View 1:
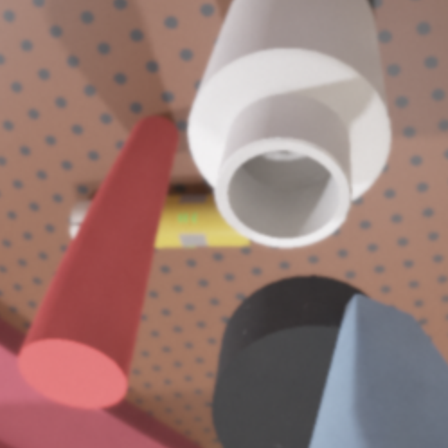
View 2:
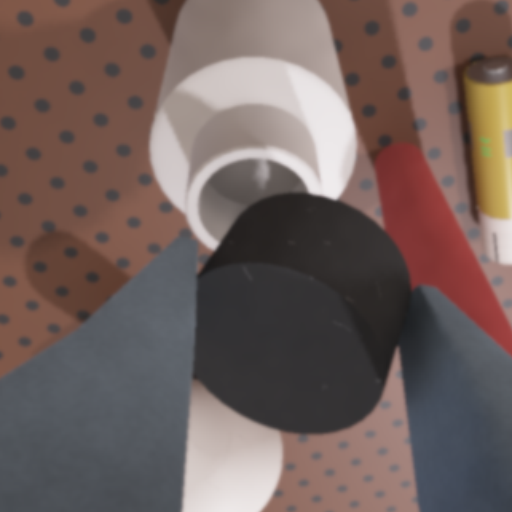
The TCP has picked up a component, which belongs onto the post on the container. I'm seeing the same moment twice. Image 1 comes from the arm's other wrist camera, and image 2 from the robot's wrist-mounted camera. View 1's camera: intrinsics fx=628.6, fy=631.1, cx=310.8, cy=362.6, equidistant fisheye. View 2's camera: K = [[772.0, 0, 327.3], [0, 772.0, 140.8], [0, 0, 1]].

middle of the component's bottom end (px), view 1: (307, 354)
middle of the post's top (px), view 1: (283, 197)
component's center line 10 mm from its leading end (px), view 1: (309, 386)
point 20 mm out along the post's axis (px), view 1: (276, 268)
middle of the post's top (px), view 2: (254, 206)
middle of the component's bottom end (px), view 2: (315, 274)
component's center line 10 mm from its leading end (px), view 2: (295, 317)
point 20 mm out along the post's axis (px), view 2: (255, 273)
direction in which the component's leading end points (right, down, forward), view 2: [0.28, -0.46, 0.84]
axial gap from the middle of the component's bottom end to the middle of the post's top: 30.1 mm
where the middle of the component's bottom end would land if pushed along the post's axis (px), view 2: (304, 172)
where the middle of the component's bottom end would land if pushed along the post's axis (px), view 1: (312, 238)
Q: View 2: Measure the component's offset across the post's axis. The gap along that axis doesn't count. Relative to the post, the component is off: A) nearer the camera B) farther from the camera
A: A
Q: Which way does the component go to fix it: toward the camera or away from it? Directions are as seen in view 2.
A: Away from the camera, 7.0 mm.
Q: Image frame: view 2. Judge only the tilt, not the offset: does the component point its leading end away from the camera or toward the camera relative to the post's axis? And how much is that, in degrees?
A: 1 deg away
